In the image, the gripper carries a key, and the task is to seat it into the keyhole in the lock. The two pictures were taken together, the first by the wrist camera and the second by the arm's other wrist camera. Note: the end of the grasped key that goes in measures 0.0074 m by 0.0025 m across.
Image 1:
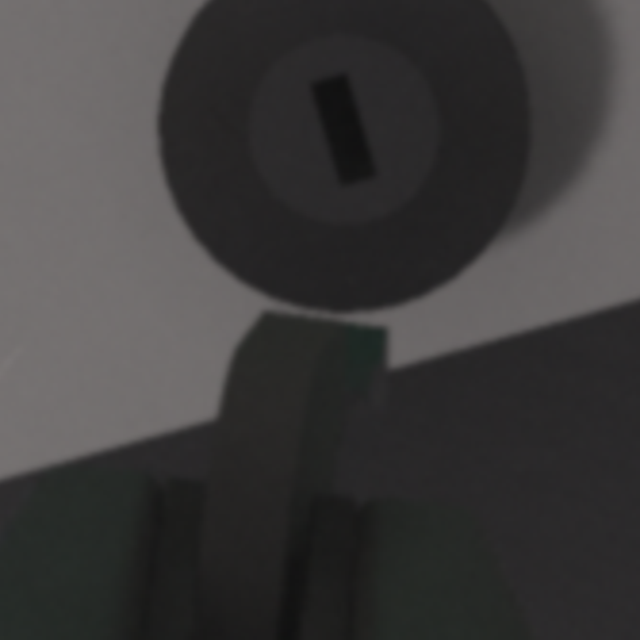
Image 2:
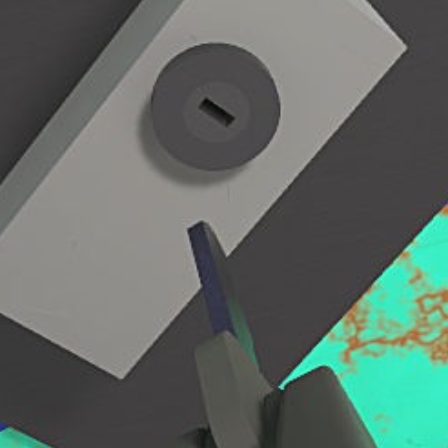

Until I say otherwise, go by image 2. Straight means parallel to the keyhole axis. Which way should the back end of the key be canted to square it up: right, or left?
It should be canted left.

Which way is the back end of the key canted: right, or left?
It's canted right.

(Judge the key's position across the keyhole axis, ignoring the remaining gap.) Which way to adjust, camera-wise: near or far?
Far.

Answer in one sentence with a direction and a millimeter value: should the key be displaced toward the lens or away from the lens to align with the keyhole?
It should be displaced 3.8 mm away from the lens.

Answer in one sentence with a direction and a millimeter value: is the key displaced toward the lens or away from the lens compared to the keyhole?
It is displaced 3.8 mm toward the lens.

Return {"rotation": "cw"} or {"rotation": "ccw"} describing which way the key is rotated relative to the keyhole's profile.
{"rotation": "cw"}

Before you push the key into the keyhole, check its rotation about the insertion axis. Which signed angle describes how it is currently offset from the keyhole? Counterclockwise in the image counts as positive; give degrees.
-22.6°

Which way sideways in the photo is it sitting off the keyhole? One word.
left

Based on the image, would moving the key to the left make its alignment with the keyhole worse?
Yes
